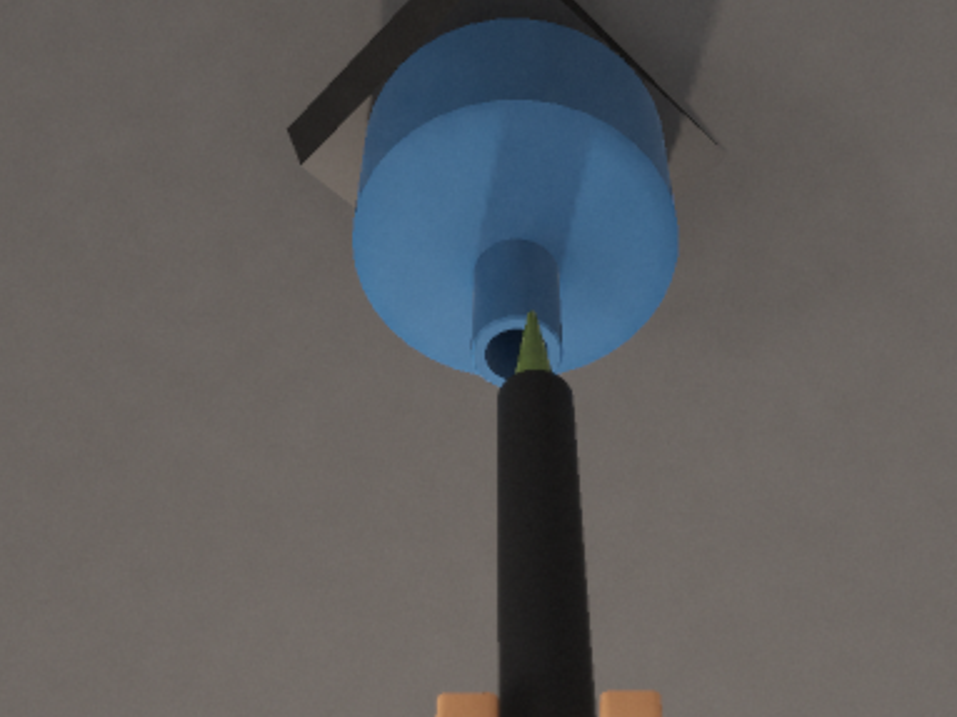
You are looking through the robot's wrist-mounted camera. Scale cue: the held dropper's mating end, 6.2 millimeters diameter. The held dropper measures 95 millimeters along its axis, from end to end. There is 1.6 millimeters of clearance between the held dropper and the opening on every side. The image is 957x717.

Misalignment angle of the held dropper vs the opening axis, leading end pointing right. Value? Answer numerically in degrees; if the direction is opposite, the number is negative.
0
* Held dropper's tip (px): (531, 314)
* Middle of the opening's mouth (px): (517, 355)
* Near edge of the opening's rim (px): (516, 328)
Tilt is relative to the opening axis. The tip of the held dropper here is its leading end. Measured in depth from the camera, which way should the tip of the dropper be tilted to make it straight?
Toward the camera
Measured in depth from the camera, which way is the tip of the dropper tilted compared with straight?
Away from the camera
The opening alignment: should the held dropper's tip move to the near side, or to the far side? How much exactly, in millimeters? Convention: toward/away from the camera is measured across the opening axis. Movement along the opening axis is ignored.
8 mm to the far side
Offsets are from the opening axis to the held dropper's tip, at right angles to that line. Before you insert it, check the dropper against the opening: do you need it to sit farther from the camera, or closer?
Farther
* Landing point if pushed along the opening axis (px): (531, 307)
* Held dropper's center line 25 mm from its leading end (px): (535, 420)
